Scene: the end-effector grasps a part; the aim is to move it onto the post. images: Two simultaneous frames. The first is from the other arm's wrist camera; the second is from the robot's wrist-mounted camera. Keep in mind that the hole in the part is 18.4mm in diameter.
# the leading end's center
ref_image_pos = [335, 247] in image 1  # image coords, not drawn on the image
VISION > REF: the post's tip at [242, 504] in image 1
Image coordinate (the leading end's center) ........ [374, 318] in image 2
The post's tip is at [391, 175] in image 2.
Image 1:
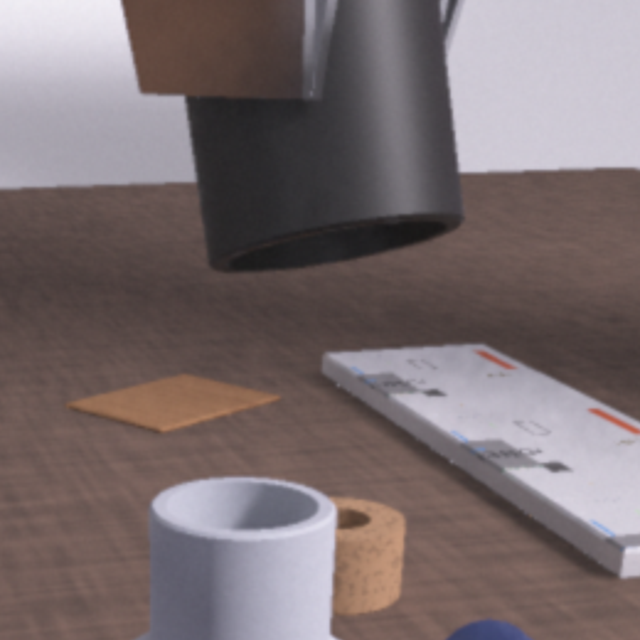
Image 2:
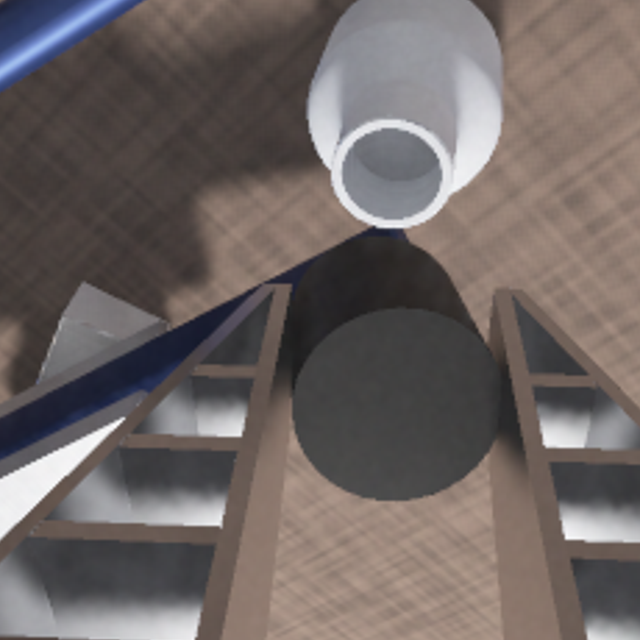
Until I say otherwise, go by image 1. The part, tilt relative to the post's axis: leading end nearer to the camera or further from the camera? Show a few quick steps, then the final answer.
If it were straight, the part would be seen about 81° from end-on
It's seen about 98° from end-on
Its back end leans 98 - 81 = 17° further from the camera, so its leading end points nearer to the camera
=> nearer
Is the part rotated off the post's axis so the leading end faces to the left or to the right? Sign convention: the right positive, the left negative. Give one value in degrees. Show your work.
Leading end at [335, 247]
10 mm back along its center line: [319, 121]
If it were straight, that would be at [341, 116]
The difference has a component of 21.8 px to the left
At about 12.48 px/mm, that's 21.8 / 12.48 = 1.7 mm
Its back end leans asin(1.7 / 10) = 10° that way, so its leading end points to the right
=> 10
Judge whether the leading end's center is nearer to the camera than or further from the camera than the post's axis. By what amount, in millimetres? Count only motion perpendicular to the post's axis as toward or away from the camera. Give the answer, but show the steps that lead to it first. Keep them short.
Image 1: leading end at [335, 247], post at [242, 504]
Image 2: leading end at [374, 318], post at [391, 175]
Let g be the gap along the axis, d the offset away from image 1's camera, and s the offset to the right in image 1
s ≈ 7.2 mm
In image 1 it looks 21.2 mm out along the axis: 0.95 g + 0.32 d - 0.01 s = 21.2
In image 2 it looks 1.5 mm across the axis (right is positive): 0.84 d + 0.54 s = 1.5
Solving: g = 23.3 mm, d = -2.8 mm
=> nearer, 2.8 mm
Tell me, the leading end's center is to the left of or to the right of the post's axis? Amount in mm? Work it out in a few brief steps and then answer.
Leading end at [335, 247], post at [242, 504]
Gap along the axis ≈ 23.3 mm
Pushed straight on, it lands at [321, 516]
Its miss has a component of 79.5 px to the right
Scale that way ≈ 11.01 px/mm
Offset = 79.5 / 11.01 = 7.2 mm
=> right, 7.2 mm
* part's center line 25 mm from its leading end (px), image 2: [396, 402]
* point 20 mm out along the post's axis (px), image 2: [376, 250]
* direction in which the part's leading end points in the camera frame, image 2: [-0.04, -0.39, 0.92]
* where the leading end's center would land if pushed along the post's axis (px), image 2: [392, 224]
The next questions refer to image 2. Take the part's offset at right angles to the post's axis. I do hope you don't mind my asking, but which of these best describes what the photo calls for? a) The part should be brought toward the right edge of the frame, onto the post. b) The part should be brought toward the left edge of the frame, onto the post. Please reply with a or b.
b
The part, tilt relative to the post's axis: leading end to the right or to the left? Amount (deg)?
left, 8 degrees
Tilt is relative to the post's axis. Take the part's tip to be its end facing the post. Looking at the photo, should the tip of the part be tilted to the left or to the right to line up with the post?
To the right.
